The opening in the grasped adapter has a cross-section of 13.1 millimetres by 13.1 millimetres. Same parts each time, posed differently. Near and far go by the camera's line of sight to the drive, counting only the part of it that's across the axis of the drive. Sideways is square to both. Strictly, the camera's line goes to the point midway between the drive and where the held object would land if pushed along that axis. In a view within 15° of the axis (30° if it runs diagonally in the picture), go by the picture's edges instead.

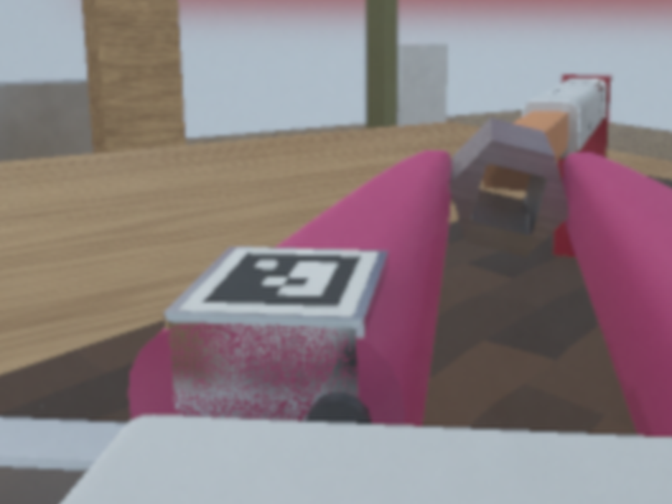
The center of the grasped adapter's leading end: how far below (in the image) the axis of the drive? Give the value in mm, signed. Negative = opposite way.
0
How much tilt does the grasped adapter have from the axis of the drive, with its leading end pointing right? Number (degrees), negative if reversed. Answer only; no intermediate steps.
-14
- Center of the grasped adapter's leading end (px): [505, 168]

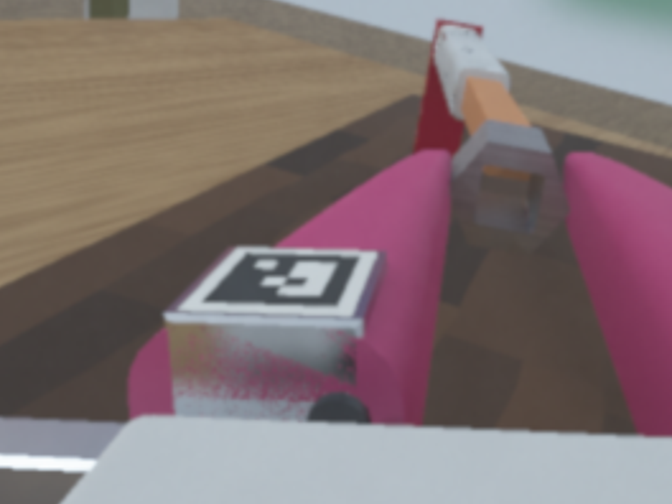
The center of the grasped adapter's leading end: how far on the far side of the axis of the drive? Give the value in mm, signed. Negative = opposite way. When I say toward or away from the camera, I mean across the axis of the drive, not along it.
-2
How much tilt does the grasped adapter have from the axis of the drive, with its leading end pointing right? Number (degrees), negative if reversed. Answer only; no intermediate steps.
4
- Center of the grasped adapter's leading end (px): [504, 168]

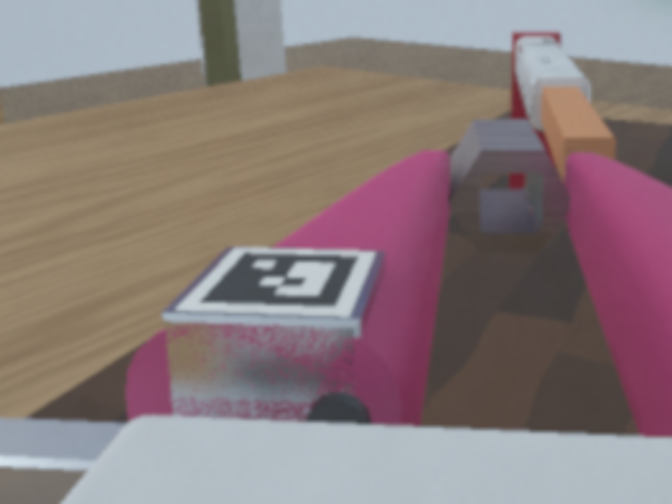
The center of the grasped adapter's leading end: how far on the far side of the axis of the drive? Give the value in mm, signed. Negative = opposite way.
-8
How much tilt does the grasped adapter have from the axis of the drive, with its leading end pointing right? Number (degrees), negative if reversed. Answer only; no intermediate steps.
-4
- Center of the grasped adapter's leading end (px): [499, 164]

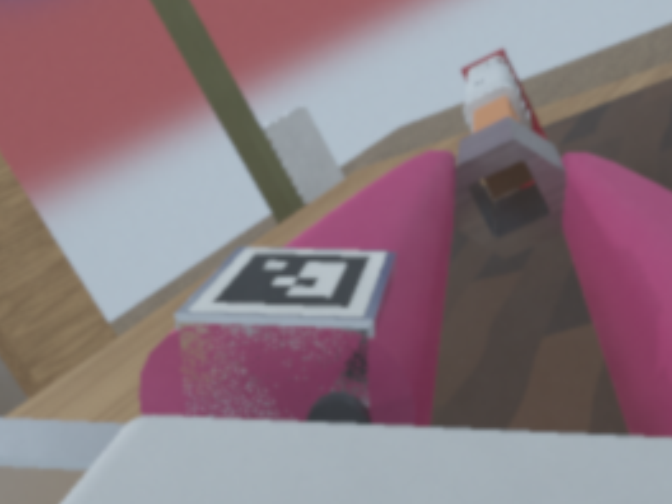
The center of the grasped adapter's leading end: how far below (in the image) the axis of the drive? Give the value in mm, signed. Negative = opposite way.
0
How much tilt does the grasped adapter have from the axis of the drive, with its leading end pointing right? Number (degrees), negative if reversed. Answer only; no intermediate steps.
0
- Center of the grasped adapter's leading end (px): [504, 168]
